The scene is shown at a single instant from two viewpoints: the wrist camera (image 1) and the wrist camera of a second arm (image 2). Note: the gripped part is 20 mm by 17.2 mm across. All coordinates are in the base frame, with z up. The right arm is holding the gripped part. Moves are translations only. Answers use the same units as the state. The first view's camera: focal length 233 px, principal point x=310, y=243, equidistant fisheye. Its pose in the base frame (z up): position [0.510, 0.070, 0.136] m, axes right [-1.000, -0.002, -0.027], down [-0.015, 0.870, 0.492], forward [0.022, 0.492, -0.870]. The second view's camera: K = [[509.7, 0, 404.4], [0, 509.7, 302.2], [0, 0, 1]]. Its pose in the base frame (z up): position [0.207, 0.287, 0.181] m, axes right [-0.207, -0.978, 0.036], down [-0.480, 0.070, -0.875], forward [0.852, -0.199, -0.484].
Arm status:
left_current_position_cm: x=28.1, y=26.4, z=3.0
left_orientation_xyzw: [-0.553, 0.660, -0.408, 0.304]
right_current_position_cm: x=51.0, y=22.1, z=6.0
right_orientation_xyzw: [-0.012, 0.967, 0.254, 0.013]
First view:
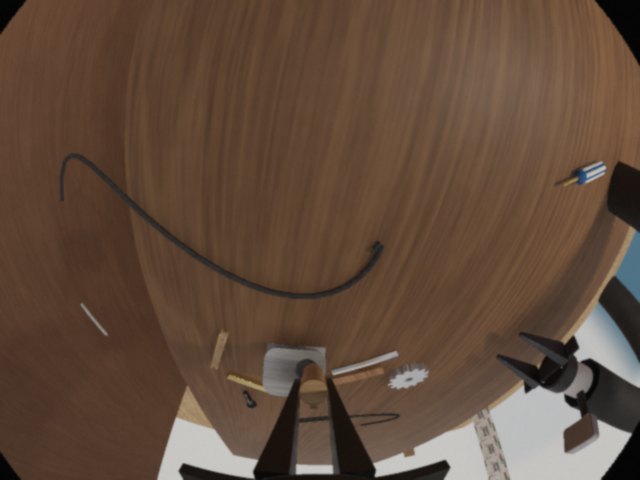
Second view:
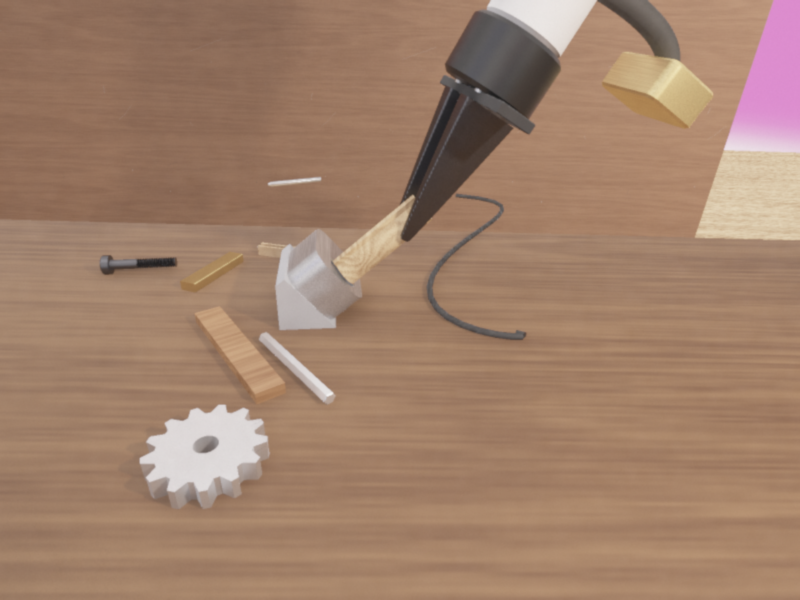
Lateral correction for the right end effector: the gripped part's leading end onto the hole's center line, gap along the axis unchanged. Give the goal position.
x=51.6, y=21.9, z=5.8

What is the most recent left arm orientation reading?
[-0.553, 0.660, -0.408, 0.304]
